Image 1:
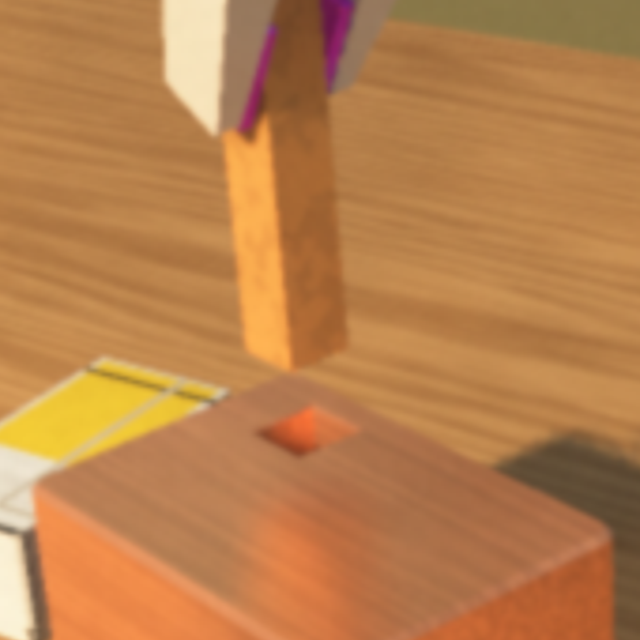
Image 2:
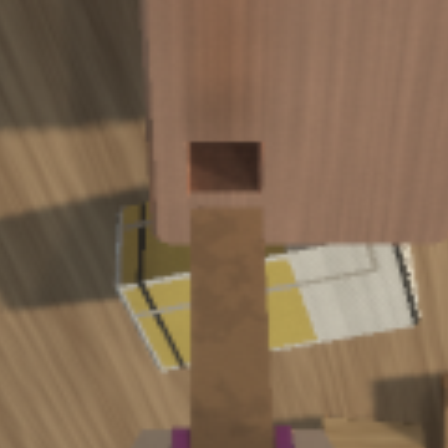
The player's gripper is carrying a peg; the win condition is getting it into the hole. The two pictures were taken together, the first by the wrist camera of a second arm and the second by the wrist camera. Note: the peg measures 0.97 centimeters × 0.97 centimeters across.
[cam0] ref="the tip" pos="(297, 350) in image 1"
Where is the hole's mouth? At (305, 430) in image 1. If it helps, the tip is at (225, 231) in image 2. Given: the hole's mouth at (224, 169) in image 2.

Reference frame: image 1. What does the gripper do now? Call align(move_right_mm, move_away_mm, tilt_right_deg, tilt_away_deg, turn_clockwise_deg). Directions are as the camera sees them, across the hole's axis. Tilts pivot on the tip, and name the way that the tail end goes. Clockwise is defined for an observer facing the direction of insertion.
align(0.1, -0.1, 0, 0, 0)

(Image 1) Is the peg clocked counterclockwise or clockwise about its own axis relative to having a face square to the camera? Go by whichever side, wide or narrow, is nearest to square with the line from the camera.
counterclockwise

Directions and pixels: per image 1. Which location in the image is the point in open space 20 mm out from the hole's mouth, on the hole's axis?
(293, 296)

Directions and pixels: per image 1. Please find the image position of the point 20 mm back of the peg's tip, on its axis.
(284, 212)

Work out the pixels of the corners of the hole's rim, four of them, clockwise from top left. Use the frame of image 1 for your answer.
(253, 431), (311, 405), (359, 429), (299, 456)

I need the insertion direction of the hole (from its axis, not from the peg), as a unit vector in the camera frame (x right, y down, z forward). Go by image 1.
[0.11, 0.87, 0.47]

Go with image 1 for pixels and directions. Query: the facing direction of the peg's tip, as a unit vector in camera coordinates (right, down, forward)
[0.12, 0.87, 0.48]

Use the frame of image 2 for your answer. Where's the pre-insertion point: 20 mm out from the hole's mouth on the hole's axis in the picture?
(226, 273)

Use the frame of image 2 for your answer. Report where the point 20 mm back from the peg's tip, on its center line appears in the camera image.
(228, 345)

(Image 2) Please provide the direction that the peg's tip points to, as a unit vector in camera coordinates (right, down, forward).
[-0.01, -0.80, 0.60]

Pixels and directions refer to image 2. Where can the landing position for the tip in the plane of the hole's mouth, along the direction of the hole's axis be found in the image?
(224, 170)

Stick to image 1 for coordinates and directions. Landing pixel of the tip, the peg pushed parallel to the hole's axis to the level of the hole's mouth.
(304, 430)

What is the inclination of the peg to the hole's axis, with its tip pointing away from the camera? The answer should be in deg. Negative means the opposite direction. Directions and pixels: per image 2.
0
